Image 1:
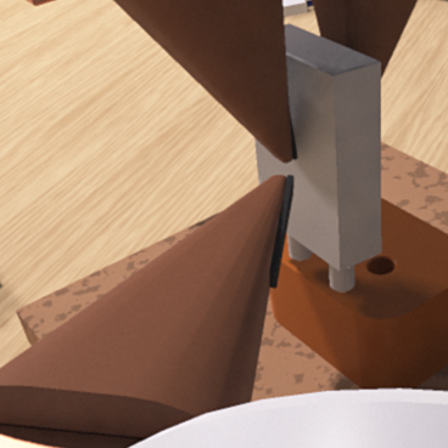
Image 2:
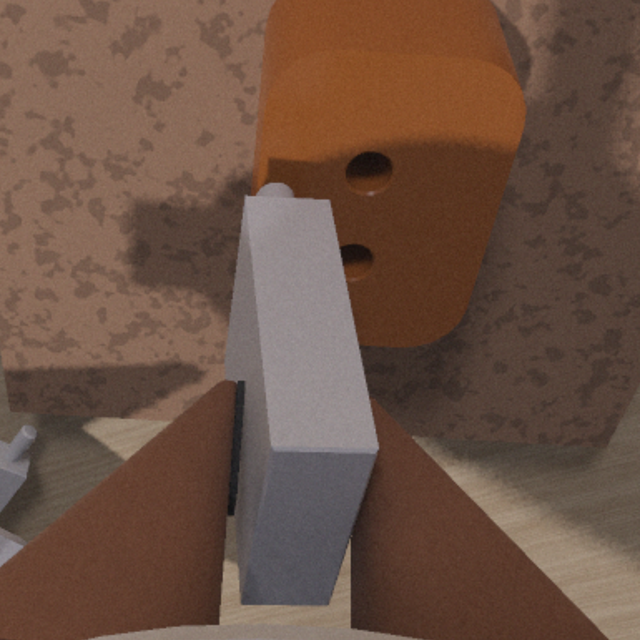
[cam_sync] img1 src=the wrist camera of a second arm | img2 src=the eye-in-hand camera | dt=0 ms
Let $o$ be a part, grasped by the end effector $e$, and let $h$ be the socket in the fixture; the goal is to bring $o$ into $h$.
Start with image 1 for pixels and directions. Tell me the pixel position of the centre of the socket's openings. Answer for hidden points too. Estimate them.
(359, 251)
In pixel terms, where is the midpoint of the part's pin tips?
(321, 270)
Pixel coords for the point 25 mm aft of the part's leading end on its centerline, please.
(316, 181)
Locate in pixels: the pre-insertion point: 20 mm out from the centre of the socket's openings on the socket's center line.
(353, 186)
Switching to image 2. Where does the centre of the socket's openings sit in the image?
(360, 220)
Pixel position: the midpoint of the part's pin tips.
(267, 242)
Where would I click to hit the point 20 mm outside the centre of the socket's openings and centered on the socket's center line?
(368, 302)
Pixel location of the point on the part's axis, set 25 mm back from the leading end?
(280, 351)
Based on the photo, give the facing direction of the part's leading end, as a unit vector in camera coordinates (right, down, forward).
[-0.05, -0.75, 0.66]
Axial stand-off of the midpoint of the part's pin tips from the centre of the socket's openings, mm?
3 mm
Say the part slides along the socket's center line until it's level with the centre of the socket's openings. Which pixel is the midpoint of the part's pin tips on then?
(267, 229)
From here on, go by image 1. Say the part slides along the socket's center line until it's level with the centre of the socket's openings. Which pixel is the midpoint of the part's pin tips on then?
(322, 281)
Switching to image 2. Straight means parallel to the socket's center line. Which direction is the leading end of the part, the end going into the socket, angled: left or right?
left
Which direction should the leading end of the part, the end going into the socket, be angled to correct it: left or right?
right
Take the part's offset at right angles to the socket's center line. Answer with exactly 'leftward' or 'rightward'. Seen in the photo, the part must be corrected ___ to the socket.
rightward
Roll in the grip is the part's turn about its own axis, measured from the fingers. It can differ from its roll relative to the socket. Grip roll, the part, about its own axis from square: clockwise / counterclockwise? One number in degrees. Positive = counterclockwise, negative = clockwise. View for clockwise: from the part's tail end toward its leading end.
0
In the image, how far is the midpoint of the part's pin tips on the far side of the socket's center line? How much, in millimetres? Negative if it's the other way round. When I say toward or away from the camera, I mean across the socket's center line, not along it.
+1
